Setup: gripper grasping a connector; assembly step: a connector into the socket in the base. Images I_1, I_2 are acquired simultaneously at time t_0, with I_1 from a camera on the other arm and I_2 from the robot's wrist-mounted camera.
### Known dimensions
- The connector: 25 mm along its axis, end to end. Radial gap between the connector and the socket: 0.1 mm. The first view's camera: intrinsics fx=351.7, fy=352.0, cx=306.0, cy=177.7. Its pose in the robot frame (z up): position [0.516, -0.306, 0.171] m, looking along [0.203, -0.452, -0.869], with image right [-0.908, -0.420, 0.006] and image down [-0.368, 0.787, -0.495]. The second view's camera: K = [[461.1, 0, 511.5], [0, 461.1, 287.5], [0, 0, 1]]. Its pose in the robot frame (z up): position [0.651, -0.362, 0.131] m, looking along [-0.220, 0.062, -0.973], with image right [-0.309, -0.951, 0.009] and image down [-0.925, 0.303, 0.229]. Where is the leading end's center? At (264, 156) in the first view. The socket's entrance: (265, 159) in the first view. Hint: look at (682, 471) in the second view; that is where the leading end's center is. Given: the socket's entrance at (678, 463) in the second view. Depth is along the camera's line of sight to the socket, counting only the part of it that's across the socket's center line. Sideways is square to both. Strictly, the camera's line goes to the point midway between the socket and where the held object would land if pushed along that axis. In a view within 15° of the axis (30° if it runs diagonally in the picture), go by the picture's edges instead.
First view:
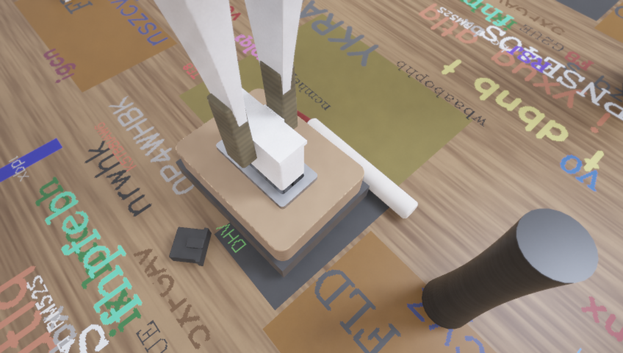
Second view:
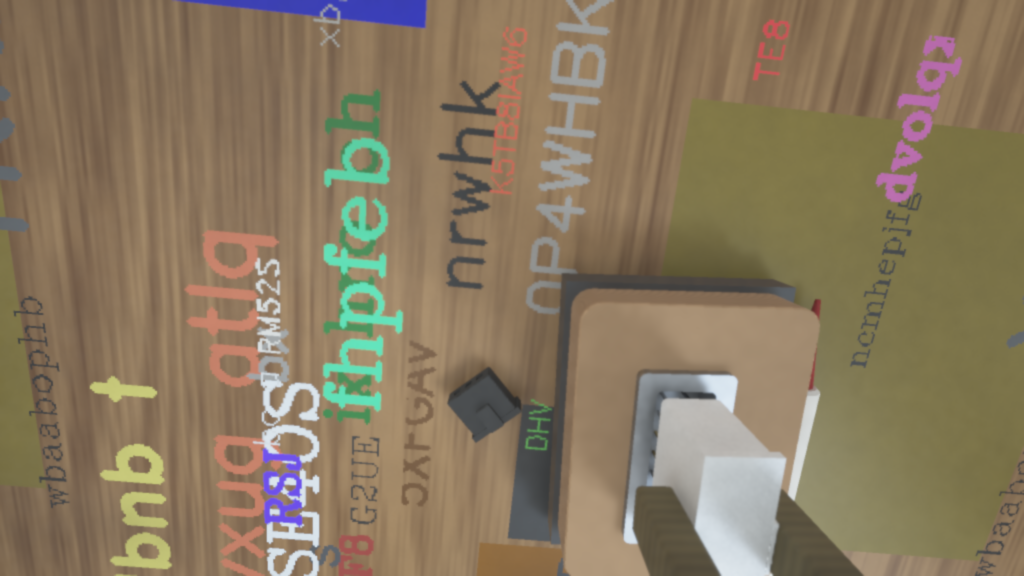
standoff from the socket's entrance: 3.2 mm
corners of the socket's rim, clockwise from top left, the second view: (657, 391), (717, 392), (697, 530), (641, 529)
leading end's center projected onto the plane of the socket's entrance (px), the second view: (678, 463)
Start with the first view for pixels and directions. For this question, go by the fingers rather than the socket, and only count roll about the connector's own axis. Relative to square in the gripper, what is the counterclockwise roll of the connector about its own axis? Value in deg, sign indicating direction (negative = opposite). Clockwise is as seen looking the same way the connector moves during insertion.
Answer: 0
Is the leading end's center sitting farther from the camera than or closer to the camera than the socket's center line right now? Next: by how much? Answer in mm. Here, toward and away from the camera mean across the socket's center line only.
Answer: 0.0 mm
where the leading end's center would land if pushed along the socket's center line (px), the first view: (265, 159)
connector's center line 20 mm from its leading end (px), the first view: (260, 130)
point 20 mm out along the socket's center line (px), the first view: (261, 134)
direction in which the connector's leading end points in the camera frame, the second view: [-0.01, -0.23, 0.97]
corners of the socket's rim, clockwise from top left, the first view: (227, 145), (250, 128), (305, 175), (282, 195)
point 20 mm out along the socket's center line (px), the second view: (712, 520)
